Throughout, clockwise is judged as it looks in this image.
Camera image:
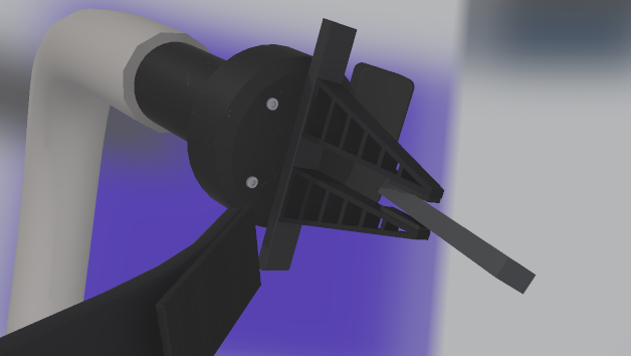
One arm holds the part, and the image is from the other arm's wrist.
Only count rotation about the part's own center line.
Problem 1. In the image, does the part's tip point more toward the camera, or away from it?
Toward

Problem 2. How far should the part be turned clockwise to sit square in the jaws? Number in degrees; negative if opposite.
-18
